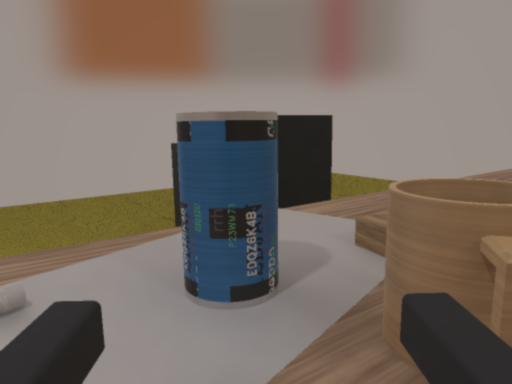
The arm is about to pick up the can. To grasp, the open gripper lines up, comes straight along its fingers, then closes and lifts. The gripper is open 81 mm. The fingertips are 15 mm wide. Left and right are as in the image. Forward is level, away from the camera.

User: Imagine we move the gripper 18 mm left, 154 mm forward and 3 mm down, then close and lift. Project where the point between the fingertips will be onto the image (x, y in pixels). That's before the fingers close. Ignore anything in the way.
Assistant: (228, 210)

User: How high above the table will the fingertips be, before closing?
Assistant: 58 mm

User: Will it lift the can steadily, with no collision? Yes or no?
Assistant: Yes

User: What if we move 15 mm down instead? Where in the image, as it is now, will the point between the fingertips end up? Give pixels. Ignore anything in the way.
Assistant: (253, 371)

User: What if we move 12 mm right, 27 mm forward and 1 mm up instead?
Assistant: (287, 279)
